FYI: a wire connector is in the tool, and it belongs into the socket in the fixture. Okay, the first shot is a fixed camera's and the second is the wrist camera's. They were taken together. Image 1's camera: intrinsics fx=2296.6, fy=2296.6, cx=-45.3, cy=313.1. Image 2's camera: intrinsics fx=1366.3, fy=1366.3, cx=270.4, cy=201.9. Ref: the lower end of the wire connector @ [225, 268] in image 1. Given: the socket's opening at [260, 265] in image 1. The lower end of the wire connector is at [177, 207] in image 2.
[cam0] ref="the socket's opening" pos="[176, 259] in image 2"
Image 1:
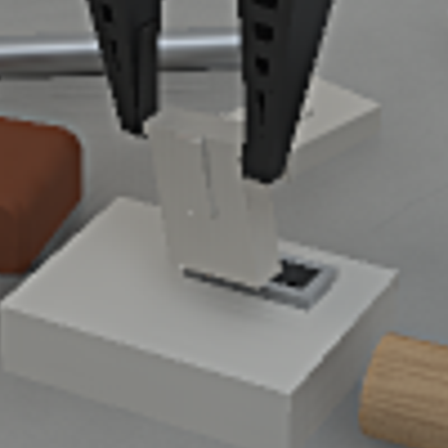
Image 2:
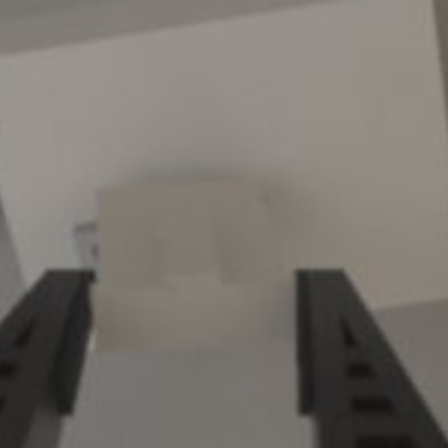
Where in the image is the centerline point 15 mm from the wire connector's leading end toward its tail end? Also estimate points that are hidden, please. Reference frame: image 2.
[185, 260]
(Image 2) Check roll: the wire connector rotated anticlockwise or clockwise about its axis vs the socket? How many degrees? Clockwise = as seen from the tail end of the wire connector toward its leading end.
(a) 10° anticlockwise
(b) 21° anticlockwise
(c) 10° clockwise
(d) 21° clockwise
c
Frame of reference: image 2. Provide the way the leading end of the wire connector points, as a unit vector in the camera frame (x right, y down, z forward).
[-0.13, -0.40, 0.91]
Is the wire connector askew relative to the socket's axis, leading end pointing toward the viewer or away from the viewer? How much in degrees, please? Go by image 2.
4° away
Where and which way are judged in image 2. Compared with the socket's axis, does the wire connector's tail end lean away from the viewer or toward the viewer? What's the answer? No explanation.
toward
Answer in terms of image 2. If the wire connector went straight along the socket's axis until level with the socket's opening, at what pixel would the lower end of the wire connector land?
[179, 193]
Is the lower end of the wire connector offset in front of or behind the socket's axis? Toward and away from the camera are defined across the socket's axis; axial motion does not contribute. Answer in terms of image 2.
in front
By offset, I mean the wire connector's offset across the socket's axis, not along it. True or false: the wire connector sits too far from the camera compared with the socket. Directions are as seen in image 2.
False
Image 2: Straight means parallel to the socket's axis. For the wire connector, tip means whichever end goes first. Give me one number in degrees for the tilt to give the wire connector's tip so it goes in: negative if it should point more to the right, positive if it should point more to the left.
-7°
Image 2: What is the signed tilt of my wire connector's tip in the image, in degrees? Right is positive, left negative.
-7°
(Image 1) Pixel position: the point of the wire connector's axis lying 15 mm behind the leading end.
[214, 194]
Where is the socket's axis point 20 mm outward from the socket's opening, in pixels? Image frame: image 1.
[262, 169]
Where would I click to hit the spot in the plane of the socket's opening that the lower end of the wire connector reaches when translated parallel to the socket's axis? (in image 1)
[225, 287]
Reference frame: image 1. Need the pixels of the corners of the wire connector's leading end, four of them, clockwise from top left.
[170, 265], [193, 247], [281, 272], [258, 290]
